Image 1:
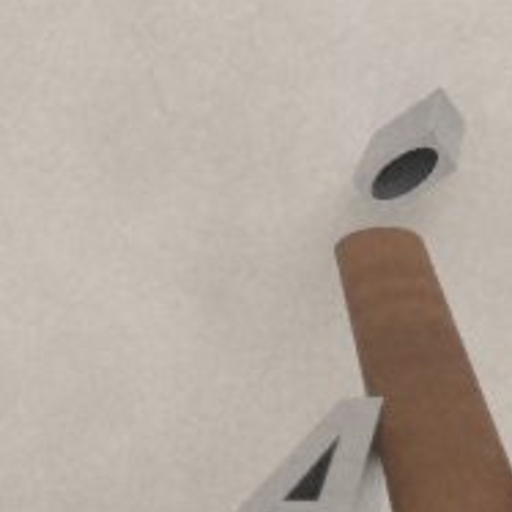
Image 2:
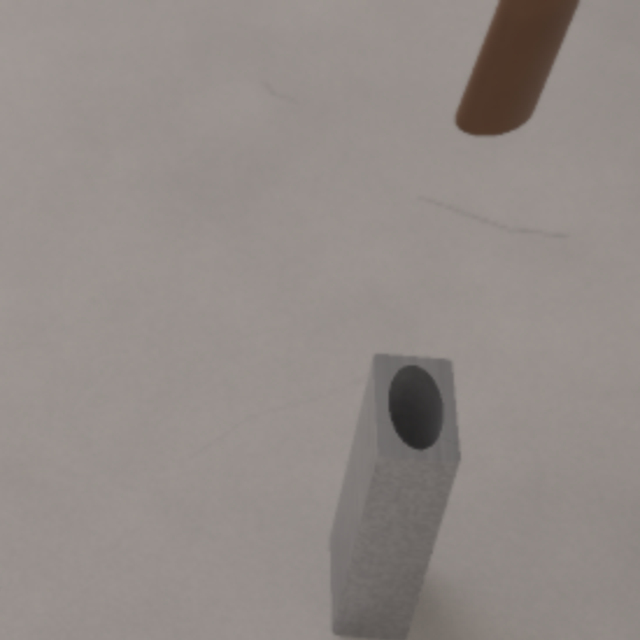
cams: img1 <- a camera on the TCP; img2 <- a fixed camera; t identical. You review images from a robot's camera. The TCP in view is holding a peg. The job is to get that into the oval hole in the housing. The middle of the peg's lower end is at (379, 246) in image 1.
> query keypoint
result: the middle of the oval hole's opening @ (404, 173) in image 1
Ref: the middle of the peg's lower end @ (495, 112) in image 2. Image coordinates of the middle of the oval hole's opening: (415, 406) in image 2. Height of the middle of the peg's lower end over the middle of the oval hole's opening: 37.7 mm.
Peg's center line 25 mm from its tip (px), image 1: (400, 316)
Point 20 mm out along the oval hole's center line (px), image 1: (392, 209)
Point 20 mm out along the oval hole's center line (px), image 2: (454, 261)
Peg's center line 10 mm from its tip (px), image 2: (535, 11)
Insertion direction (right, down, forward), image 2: [-0.03, 0.65, 0.76]
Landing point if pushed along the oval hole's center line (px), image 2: (415, 407)
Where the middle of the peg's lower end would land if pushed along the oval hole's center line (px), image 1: (404, 173)

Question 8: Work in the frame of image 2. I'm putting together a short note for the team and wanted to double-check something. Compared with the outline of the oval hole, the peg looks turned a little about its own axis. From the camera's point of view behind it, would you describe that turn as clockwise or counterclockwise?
Clockwise

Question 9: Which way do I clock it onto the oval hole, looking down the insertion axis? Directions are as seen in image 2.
Counterclockwise

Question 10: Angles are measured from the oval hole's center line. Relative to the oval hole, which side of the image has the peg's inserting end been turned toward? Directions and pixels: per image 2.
Left

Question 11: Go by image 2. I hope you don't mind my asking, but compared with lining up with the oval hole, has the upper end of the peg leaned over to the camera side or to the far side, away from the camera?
Far side

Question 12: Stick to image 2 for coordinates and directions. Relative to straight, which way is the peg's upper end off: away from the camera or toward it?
Its upper end is off away from the camera.

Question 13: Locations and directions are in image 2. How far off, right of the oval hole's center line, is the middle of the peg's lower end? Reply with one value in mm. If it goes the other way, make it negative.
0.0

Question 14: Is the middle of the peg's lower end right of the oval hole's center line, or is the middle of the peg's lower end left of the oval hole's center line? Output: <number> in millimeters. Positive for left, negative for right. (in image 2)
0.0
